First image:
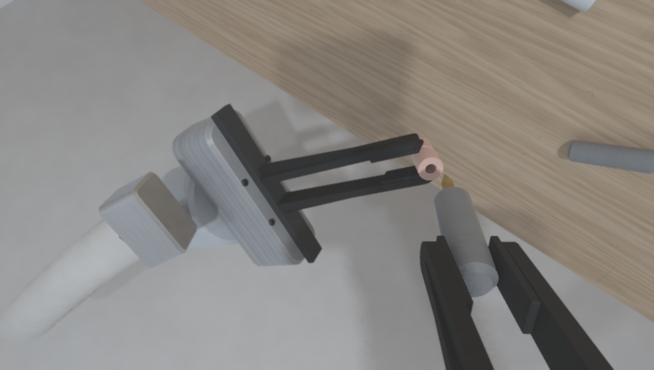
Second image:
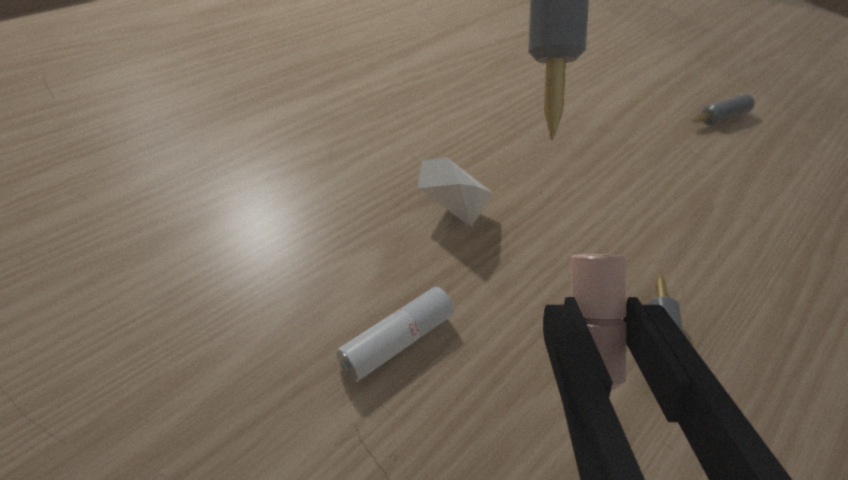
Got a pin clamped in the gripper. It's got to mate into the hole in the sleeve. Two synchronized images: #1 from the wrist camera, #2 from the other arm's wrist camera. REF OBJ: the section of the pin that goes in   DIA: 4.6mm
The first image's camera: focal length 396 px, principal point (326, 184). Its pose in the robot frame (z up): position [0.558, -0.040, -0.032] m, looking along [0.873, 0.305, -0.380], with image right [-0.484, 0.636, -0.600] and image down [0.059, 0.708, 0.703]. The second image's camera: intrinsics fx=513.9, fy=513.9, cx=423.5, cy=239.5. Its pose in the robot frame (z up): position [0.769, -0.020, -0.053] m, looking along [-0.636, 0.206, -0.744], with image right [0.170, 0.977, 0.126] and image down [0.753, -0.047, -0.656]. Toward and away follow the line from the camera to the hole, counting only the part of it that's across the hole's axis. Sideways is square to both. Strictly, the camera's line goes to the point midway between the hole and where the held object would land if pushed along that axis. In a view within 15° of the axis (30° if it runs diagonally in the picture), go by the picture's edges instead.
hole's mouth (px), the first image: (430, 169)
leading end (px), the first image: (444, 174)
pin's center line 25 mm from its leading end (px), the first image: (454, 209)
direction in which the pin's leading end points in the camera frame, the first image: [0.12, -0.52, 0.85]
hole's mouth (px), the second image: (598, 255)
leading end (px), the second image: (552, 139)
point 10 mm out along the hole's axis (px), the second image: (598, 213)
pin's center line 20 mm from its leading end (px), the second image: (556, 53)
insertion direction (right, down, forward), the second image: [0.01, 1.00, 0.01]
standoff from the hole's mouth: 28.0 mm
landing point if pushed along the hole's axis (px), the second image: (552, 255)
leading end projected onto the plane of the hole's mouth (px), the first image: (430, 149)
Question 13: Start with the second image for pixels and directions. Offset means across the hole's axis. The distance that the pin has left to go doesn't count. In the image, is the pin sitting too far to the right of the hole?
No
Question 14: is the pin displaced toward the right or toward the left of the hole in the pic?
toward the left
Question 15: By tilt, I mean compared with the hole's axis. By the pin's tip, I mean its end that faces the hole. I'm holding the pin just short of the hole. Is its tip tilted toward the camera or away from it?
Away from the camera.
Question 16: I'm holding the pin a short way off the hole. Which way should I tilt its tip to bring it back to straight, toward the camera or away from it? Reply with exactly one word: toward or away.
toward
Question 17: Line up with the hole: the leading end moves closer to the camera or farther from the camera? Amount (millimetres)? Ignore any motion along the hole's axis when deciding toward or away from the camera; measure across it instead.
0.4 mm closer
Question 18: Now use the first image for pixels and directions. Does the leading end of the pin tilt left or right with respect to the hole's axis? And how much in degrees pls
7° right
